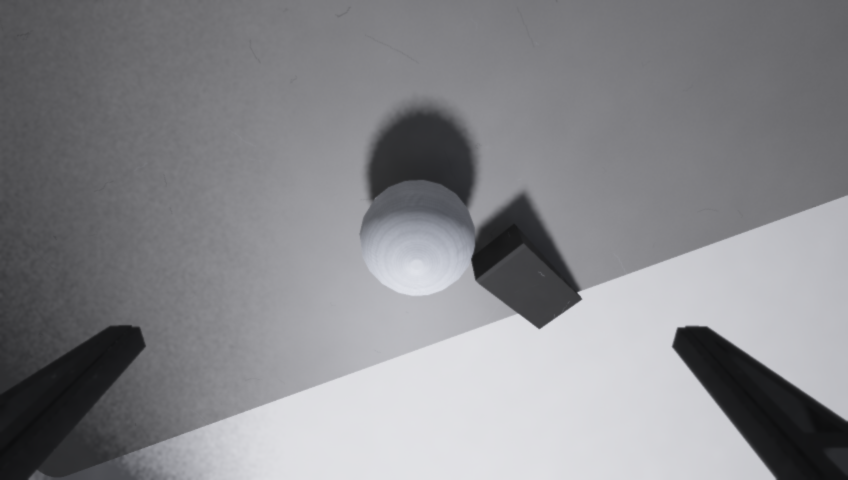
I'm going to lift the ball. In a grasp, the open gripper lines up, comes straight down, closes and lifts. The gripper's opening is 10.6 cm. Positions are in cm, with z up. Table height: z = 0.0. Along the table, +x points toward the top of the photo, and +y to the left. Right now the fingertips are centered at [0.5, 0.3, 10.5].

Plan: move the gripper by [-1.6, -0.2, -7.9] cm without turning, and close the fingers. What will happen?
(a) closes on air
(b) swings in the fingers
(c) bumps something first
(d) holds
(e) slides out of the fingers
d

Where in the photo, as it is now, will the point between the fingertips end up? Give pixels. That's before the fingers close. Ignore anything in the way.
[421, 243]

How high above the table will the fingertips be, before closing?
2.6 cm
